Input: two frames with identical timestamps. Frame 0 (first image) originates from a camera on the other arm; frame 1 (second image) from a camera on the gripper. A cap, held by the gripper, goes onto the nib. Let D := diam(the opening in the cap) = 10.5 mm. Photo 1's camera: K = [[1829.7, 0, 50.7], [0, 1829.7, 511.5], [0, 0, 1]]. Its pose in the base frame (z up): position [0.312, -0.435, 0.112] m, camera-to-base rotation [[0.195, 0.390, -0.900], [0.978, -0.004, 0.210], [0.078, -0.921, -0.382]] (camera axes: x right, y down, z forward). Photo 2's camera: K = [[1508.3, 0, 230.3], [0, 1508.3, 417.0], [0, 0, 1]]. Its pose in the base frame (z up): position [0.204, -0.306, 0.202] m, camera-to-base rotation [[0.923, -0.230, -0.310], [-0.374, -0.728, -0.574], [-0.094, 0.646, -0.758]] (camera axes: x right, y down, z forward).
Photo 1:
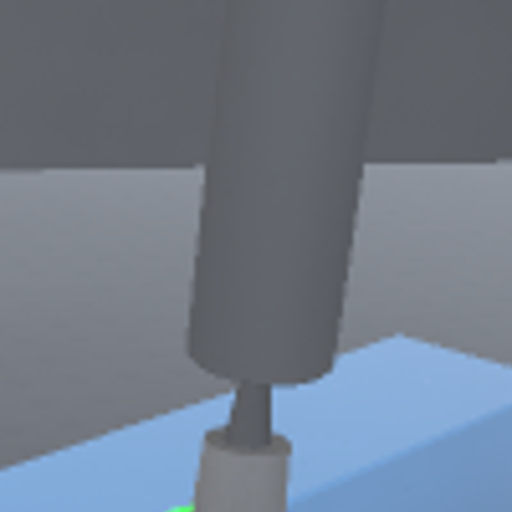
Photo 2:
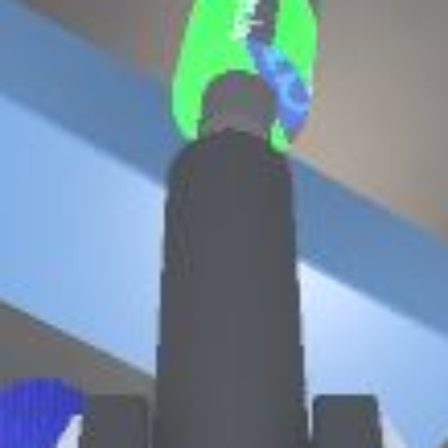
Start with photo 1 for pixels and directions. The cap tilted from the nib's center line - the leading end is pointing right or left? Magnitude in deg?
0 degrees
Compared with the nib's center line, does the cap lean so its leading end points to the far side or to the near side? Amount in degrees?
far side, 6 degrees
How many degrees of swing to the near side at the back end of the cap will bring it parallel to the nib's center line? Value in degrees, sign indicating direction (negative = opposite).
-6
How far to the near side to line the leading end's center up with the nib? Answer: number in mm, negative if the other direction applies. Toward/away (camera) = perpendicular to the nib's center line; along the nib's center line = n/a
-0.5
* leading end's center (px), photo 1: (259, 357)
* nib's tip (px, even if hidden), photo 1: (255, 376)
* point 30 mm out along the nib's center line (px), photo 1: (297, 46)
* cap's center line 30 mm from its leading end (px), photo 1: (301, 29)
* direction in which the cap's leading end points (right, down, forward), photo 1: [-0.06, 0.88, 0.47]
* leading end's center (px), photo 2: (229, 184)
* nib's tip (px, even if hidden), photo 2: (226, 175)
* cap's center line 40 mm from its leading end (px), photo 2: (230, 423)
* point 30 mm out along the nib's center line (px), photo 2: (195, 342)
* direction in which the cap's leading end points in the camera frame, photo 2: [0.00, -0.65, 0.76]
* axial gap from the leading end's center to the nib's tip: 2.1 mm
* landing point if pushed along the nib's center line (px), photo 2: (231, 174)
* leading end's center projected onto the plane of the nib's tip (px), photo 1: (257, 378)
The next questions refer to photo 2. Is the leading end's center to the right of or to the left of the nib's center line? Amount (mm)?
right, 0.5 mm
